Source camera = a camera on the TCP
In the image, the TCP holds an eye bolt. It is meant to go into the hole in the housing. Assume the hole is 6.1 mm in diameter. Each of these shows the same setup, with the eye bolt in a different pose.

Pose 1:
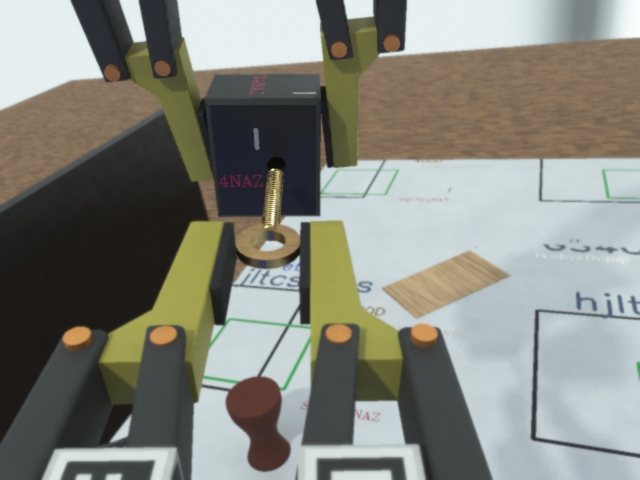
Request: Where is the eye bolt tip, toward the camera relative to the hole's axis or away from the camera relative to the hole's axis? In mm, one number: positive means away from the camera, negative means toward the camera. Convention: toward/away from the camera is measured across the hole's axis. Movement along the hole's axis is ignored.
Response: 0

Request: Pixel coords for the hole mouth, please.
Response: [276, 165]

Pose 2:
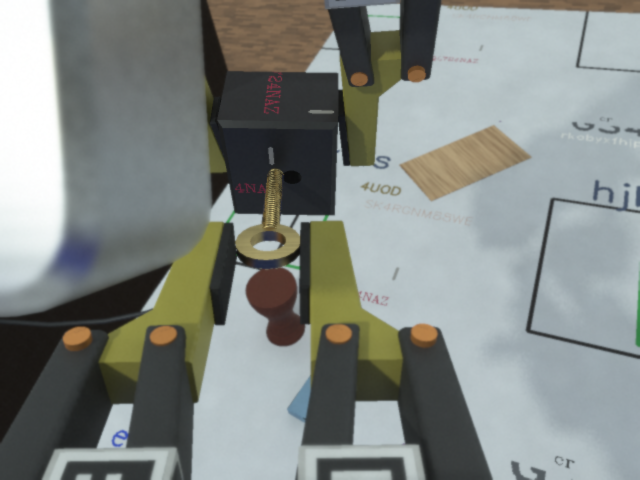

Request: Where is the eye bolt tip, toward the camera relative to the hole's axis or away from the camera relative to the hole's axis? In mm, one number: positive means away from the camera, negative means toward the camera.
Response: -3

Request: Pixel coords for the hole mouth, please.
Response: [291, 177]

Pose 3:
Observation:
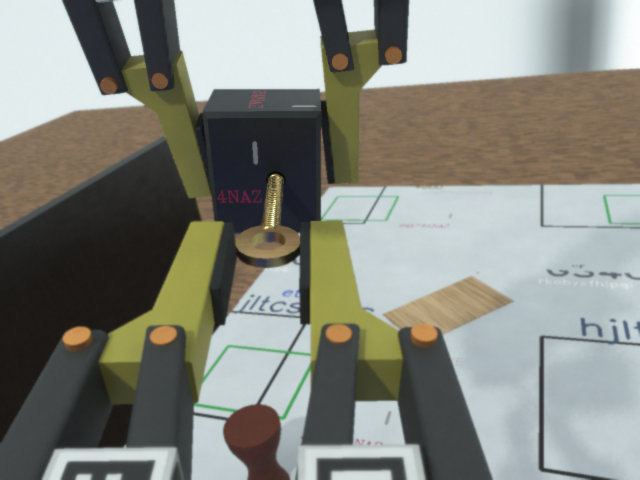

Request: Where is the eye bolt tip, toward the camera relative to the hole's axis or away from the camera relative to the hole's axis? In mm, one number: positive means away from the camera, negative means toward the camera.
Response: 0

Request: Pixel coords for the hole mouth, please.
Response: [276, 180]

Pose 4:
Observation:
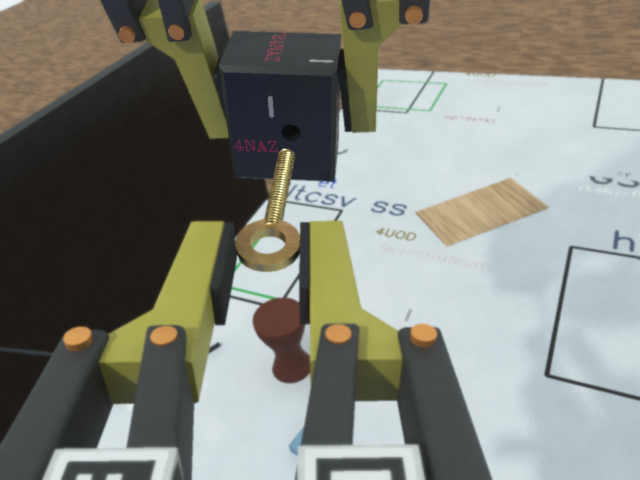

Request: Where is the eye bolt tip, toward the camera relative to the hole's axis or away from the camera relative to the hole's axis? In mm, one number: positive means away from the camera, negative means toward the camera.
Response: 0

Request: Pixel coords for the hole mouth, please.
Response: [291, 132]

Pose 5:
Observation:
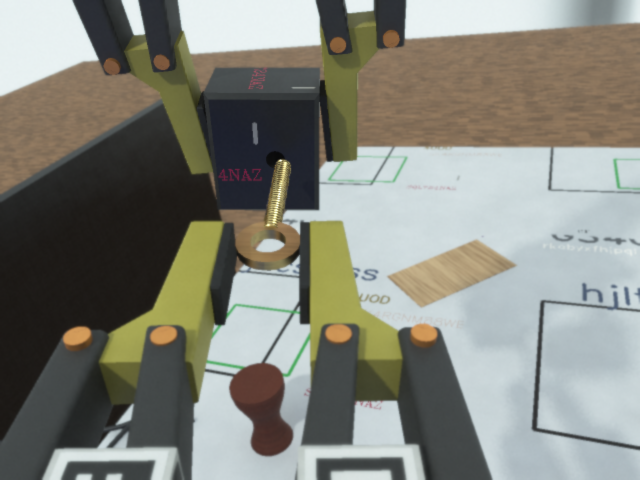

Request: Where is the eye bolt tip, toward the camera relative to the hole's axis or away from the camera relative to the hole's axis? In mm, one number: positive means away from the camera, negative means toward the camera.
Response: -3

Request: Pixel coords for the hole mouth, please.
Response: [275, 159]

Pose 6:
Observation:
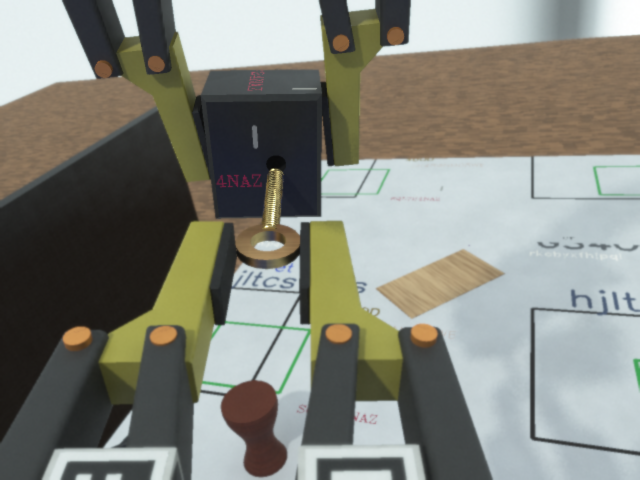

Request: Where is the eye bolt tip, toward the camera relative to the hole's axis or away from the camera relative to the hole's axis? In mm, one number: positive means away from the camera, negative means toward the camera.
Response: 3

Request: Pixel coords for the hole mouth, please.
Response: [276, 164]

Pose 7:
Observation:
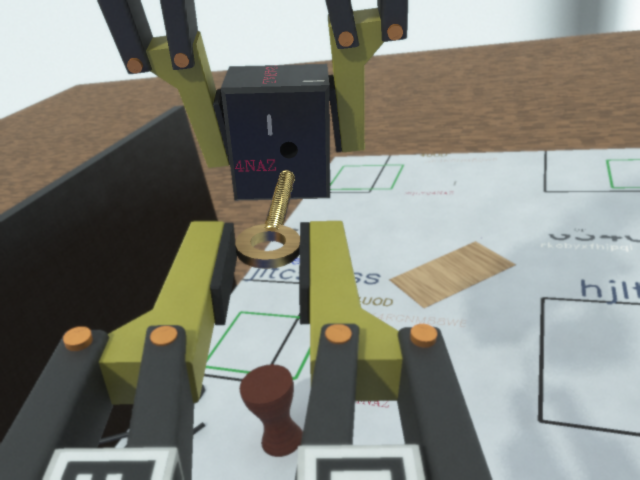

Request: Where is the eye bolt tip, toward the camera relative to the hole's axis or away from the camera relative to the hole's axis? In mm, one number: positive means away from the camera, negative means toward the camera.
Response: 0

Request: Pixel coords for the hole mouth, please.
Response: [288, 150]

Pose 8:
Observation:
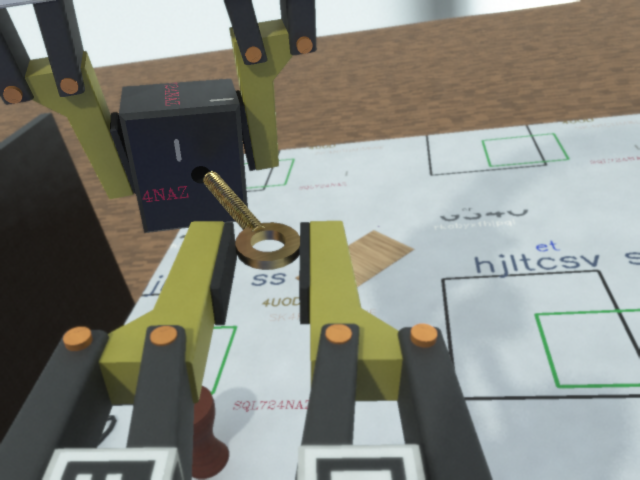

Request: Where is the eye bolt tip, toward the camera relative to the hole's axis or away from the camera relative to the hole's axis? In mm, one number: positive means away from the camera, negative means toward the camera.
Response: -3

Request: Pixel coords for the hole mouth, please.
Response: [201, 174]
